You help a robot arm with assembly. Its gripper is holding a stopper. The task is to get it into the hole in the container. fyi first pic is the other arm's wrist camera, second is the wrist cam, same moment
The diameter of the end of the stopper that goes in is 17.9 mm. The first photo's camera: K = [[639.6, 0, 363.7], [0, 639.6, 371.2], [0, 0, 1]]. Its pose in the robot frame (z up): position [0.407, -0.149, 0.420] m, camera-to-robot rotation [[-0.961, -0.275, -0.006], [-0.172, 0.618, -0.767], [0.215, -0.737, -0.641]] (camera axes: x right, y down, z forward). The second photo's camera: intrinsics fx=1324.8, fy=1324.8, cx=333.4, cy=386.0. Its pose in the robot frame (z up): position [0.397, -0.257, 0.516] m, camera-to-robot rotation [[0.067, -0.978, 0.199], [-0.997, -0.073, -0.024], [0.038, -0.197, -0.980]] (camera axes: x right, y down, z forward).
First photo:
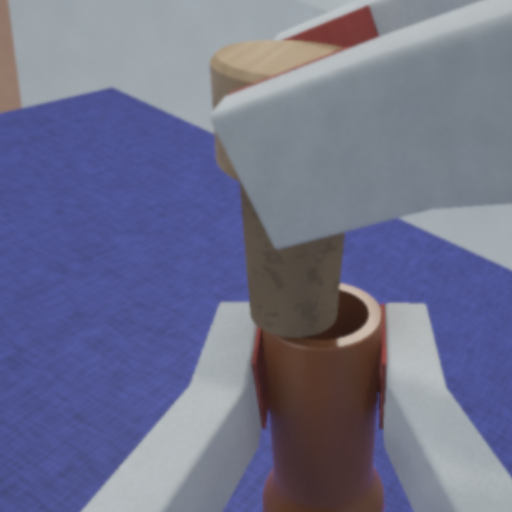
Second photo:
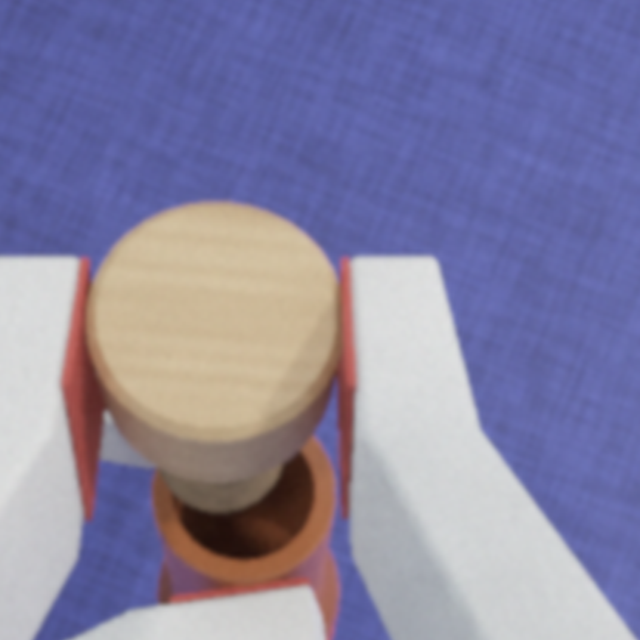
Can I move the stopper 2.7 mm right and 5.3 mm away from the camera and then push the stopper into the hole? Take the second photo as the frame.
Not yet. That move goes the wrong way. Swing the stopper's rear end 2° away from the camera, pivoting on its leading end. Shift the stopper 2.7 mm right and 5.3 mm toward the camera. Then guide it straight in.
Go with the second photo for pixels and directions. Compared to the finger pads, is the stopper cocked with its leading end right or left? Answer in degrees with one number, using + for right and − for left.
-2
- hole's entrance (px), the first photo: [322, 312]
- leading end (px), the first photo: [293, 312]
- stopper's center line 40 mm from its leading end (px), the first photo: [295, 90]
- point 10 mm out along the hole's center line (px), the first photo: [322, 267]
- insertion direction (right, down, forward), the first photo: [-0.04, 0.77, 0.63]
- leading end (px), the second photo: [220, 449]
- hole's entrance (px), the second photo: [244, 490]
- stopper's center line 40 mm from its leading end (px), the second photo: [217, 331]
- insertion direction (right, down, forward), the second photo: [-0.05, 0.37, 0.93]
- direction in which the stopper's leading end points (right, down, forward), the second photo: [-0.07, 0.34, 0.94]
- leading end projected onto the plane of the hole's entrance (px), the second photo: [220, 453]
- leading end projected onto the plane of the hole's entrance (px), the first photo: [294, 319]
